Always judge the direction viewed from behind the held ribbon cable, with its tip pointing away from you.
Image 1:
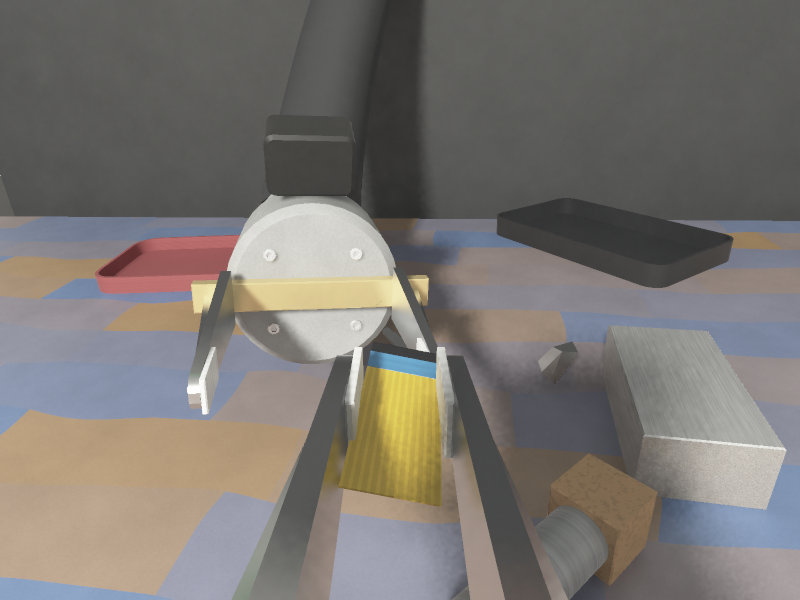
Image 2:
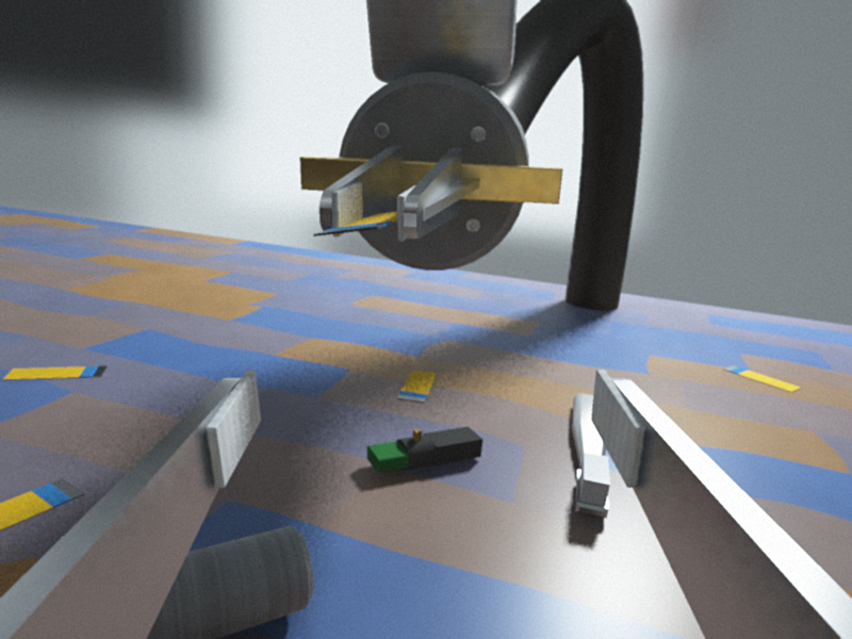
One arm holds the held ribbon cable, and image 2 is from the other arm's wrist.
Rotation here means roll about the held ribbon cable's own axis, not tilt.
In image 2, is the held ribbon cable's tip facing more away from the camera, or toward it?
toward

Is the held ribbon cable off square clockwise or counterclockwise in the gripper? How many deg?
10° clockwise

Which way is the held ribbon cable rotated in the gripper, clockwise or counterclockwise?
clockwise
